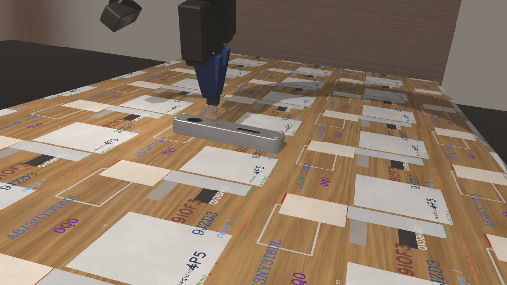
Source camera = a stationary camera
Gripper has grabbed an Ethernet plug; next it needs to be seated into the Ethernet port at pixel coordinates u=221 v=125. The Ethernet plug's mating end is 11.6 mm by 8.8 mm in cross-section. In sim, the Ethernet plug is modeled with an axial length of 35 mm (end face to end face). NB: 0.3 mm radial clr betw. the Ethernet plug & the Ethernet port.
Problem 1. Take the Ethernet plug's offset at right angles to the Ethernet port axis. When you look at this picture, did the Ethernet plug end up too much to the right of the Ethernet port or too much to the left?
left
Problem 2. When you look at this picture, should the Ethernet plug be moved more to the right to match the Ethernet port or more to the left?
right
